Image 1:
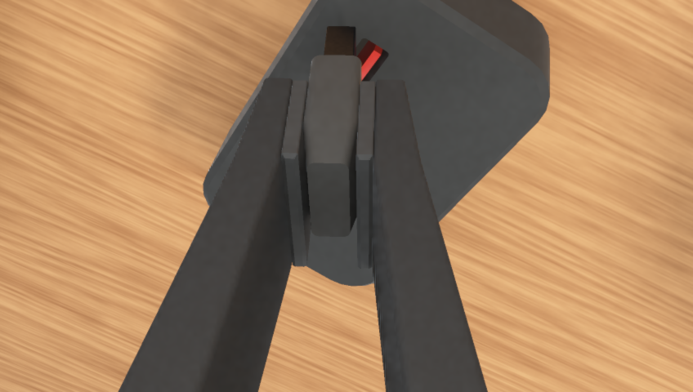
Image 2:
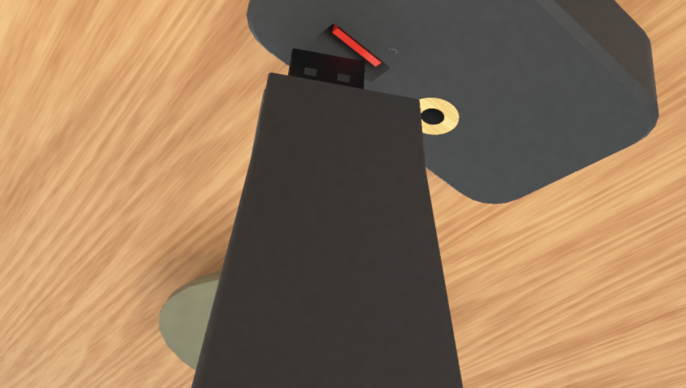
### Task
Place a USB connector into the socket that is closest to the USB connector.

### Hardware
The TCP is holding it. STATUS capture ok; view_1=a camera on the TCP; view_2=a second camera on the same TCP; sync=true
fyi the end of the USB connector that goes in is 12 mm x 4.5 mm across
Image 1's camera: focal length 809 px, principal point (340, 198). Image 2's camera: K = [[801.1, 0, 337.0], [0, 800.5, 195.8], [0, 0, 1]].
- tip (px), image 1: (342, 57)
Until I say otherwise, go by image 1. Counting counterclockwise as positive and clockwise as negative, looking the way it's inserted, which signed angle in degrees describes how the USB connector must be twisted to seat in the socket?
-31°
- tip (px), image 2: (326, 65)
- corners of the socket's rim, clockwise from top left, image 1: (363, 36), (390, 53), (350, 106), (325, 90)
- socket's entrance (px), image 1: (356, 72)
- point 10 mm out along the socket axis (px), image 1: (345, 105)
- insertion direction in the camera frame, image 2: [0.16, -0.78, 0.61]
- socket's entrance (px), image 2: (352, 53)
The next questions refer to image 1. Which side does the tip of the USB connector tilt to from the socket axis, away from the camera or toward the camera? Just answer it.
toward
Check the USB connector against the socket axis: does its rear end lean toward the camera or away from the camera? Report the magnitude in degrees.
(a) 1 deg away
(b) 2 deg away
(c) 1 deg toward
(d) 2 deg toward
b
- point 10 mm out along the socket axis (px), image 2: (342, 96)
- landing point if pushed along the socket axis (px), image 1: (344, 51)
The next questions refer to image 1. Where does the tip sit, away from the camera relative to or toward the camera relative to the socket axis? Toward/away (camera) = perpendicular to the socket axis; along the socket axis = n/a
toward
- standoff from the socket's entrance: 1.8 mm
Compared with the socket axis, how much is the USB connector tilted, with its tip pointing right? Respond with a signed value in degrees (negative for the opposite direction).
-9
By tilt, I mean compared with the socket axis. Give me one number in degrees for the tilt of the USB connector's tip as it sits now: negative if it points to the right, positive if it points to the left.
+9°
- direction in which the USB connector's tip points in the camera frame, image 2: [0.05, -0.71, 0.71]
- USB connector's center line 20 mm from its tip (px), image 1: (334, 139)
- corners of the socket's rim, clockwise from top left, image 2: (313, 39), (333, 22), (391, 68), (370, 82)
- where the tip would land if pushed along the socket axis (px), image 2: (328, 57)
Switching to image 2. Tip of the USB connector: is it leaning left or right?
Left.
